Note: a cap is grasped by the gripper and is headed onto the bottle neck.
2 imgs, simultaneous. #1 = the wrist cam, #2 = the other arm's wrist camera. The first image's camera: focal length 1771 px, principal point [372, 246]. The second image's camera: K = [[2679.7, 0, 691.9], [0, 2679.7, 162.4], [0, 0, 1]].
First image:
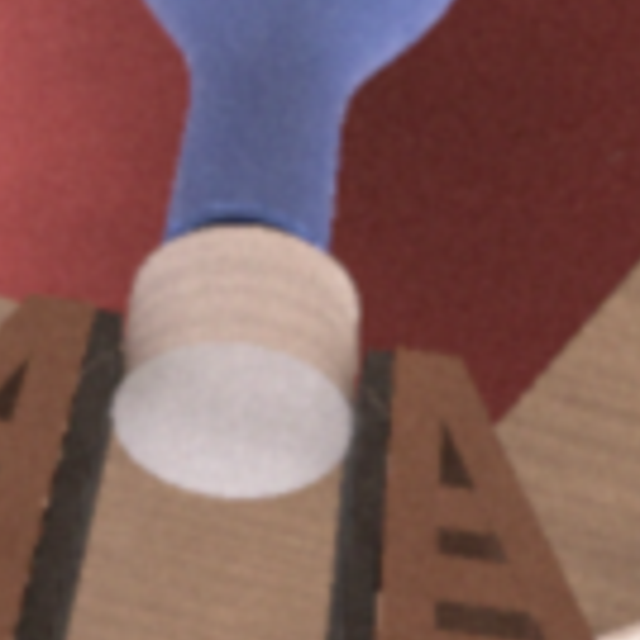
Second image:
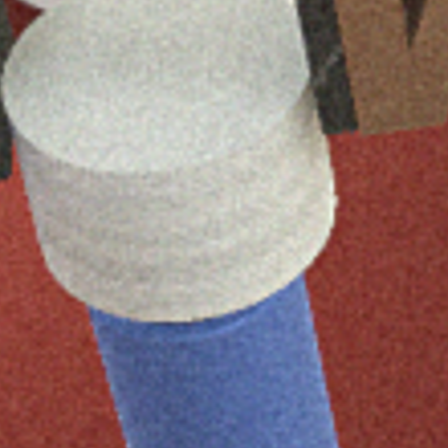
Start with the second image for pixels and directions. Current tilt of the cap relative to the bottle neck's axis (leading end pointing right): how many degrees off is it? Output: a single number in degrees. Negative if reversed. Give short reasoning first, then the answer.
Leading end at [189, 218]
10 mm back along its center line: [161, 82]
If it were straight, that would be at [156, 82]
The difference has a component of 4.8 px right
At about 19.55 px/mm, that's 4.8 / 19.55 = 0.2 mm
Its tail end leans asin(0.2 / 10) = 1° that way, so its leading end points left
=> -1
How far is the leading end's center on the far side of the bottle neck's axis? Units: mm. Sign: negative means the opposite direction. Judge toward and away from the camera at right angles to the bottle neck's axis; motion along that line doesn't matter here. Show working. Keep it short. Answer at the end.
The second image: leading end at [189, 218], bottle neck at [188, 259]
The first image: leading end at [245, 304], bottle neck at [242, 266]
Let g be the gap along the axis, d the offset away from the second image's camera, and s the offset to the right in the second image
s ≈ 0.5 mm
In the second image it looks 2.2 mm out along the axis: 0.72 g + 0.69 d = 2.2
In the first image it looks 2.7 mm out along the axis: 0.7 g - 0.71 d - 0.1 s = 2.7
Solving: g = 3.5 mm, d = -0.4 mm
=> -0.4
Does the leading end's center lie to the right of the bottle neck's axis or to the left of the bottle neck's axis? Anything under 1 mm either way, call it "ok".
ok
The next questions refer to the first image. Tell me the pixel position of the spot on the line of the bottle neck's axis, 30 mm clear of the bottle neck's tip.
[191, 608]
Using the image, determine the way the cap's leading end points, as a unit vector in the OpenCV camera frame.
[0.03, -0.69, 0.72]
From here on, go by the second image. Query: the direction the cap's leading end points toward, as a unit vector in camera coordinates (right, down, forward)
[0.01, 0.72, 0.69]
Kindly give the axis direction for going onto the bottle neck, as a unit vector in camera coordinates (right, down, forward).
[0.04, 0.73, 0.69]
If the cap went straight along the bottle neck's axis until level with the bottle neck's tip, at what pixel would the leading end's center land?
[200, 263]
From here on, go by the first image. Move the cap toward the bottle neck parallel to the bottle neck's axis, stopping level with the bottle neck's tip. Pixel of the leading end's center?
[250, 271]
